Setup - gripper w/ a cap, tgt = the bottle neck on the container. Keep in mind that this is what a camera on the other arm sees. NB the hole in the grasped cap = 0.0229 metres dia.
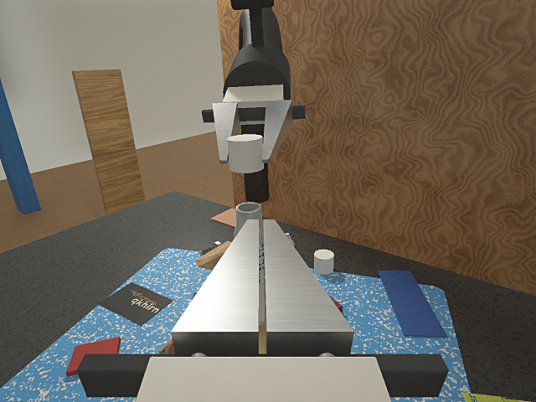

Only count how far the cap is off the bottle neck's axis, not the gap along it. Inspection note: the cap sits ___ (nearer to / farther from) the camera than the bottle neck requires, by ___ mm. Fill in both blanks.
Farther from, 9.2 mm
